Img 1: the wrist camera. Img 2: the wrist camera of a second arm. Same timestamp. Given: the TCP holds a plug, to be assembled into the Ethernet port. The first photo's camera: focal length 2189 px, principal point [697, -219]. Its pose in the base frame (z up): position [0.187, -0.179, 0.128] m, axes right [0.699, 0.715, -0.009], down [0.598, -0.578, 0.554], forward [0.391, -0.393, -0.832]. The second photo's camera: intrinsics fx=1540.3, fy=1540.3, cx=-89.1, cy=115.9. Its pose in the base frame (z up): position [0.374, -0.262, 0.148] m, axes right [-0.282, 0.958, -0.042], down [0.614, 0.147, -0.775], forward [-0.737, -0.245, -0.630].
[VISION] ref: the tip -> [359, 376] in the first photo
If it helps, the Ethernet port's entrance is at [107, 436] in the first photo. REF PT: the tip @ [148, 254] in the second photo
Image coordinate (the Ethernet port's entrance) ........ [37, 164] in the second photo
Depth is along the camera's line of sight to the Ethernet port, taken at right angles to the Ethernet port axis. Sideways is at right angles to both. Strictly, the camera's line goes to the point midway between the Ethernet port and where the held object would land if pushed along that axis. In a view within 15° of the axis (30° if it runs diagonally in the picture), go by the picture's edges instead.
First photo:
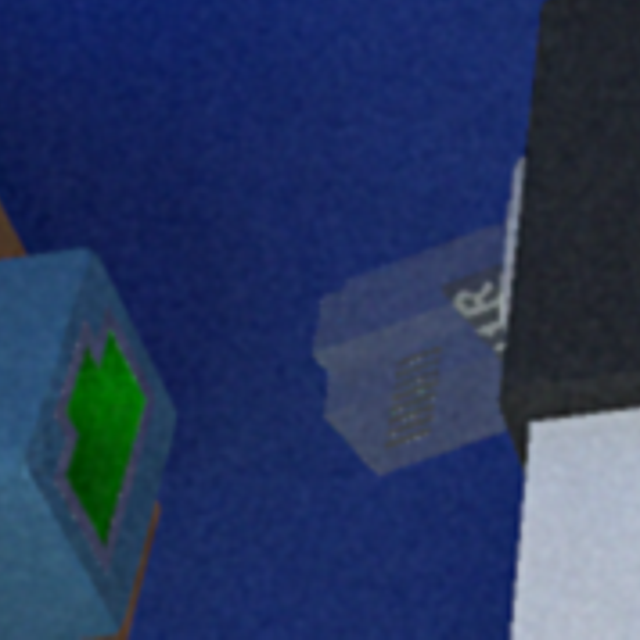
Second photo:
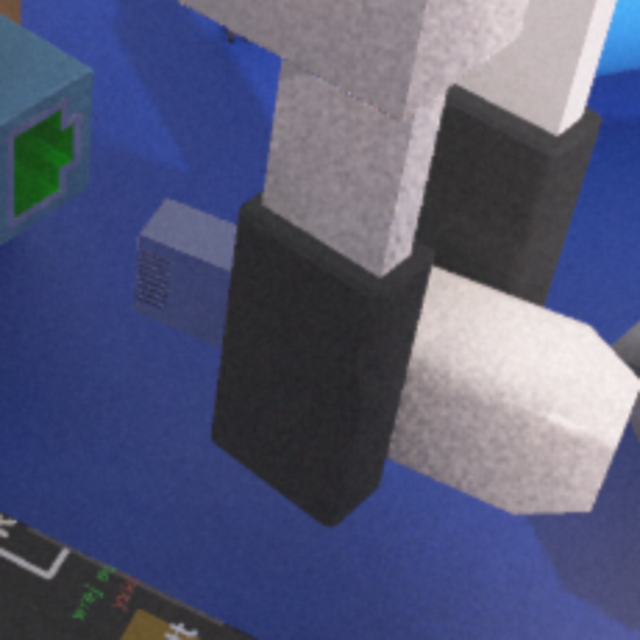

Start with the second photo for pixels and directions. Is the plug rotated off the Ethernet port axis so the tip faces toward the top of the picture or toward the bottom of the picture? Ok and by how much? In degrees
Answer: 12 degrees down
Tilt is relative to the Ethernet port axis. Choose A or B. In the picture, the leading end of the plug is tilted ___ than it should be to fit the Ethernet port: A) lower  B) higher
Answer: A
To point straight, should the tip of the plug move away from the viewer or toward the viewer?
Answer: away
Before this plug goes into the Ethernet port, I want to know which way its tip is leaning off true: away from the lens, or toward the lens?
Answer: Toward the lens
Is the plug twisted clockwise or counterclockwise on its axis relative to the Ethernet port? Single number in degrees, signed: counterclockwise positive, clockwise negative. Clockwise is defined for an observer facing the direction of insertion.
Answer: 0
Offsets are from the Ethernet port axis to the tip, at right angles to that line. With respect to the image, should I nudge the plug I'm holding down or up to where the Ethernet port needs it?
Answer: up
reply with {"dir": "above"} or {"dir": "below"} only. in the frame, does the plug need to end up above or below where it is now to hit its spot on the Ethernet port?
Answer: {"dir": "above"}
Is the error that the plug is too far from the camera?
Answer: Yes
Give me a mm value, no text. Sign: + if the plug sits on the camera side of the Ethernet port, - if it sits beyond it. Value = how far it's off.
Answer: -1.7
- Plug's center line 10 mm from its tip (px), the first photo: [489, 329]
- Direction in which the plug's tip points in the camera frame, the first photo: [-0.89, 0.38, 0.25]
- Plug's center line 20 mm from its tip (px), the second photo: [322, 326]
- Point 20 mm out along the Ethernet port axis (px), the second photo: [168, 252]
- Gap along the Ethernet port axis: 17.2 mm
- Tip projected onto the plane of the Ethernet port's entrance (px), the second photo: [37, 178]
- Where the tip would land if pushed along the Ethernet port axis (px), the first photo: [114, 409]
